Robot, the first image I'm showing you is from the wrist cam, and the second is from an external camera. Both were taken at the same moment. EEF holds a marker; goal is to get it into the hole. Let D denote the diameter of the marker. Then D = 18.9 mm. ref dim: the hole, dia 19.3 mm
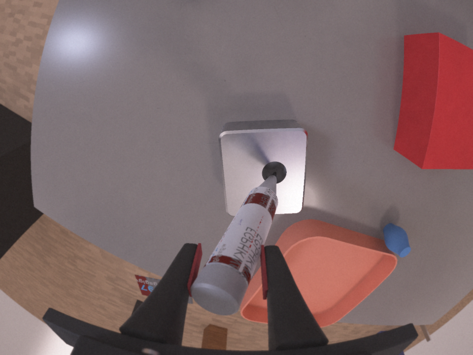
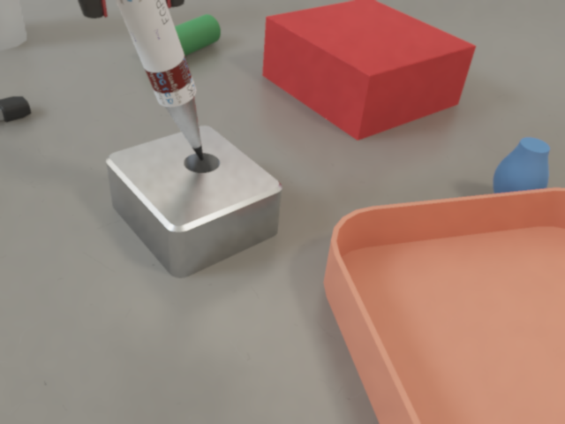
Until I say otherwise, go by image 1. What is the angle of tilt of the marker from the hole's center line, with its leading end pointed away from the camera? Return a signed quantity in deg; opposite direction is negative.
6
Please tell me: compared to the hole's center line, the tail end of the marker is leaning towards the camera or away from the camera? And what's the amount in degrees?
towards, 6°
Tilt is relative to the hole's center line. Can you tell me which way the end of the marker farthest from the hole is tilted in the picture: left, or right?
Left
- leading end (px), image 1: (275, 172)
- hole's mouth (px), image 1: (274, 173)
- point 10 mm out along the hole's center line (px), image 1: (275, 178)
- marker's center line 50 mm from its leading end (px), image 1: (259, 207)
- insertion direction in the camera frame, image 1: [0.03, -0.45, 0.89]
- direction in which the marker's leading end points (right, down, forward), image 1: [0.33, -0.41, 0.85]
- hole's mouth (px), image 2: (201, 162)
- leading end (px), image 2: (201, 159)
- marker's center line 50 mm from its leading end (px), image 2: (171, 81)
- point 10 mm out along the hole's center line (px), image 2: (201, 146)
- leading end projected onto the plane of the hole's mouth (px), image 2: (202, 161)
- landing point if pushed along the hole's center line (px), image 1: (275, 172)
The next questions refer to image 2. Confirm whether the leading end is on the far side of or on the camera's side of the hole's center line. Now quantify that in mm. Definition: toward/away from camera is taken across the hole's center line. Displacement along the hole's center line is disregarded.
far side, 1 mm
